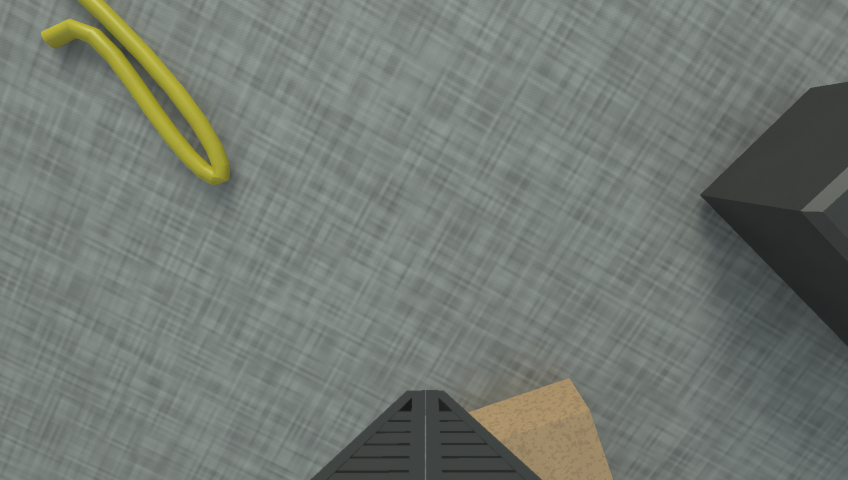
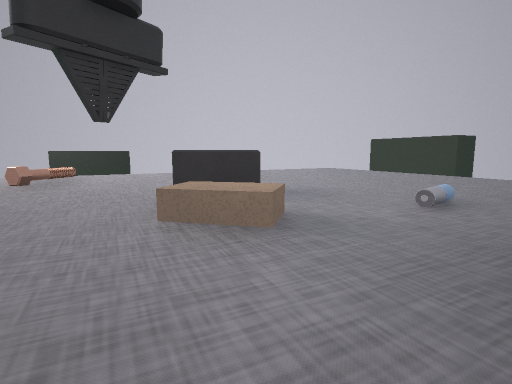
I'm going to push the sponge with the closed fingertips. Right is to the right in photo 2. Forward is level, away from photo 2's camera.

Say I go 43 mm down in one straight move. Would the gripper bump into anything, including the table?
No.
